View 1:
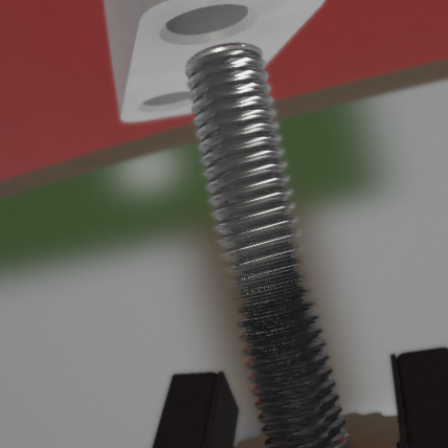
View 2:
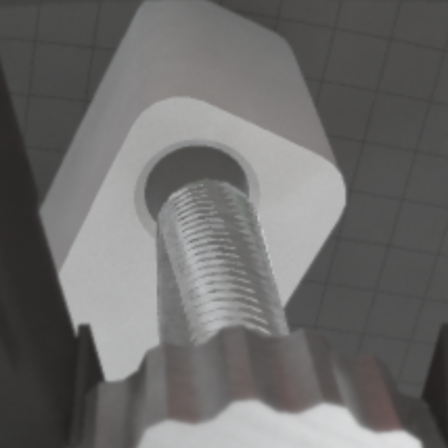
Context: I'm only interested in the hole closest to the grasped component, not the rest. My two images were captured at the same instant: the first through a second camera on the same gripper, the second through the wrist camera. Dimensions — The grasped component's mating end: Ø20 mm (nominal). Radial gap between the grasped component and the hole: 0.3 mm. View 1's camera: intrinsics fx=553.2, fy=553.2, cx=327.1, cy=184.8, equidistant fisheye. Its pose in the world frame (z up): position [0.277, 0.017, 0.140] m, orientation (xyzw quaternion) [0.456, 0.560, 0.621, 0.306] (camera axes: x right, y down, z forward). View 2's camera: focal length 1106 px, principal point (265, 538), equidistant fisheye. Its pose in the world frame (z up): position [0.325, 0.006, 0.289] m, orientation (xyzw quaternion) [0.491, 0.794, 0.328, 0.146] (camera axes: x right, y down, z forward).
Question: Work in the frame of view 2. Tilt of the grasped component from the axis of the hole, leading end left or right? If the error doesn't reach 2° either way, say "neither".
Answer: neither
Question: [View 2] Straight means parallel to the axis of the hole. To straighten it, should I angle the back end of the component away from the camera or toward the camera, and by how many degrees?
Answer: Away from the camera, 5 degrees
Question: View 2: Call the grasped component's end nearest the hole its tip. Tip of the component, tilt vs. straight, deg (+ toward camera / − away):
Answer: -5°
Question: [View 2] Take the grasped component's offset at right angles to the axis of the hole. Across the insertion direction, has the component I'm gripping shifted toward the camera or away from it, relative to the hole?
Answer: It has shifted away from the camera.
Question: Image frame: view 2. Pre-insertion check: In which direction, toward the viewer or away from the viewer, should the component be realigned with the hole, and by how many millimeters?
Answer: Toward the viewer, 3 mm
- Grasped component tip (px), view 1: (223, 59)
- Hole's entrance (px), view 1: (208, 25)
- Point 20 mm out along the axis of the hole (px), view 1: (223, 103)
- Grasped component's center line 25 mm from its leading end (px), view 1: (242, 156)
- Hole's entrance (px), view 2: (197, 197)
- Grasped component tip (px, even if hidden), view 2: (207, 227)
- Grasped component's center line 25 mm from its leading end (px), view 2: (215, 277)
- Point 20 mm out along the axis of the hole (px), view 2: (201, 242)
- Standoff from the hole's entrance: 0.9 cm
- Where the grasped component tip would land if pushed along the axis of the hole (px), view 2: (205, 208)
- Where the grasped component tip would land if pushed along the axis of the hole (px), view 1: (217, 27)
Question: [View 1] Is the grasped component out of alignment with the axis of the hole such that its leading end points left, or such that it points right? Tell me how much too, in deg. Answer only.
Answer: 1° right
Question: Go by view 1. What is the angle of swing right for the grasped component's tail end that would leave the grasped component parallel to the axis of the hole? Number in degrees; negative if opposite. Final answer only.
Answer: +1
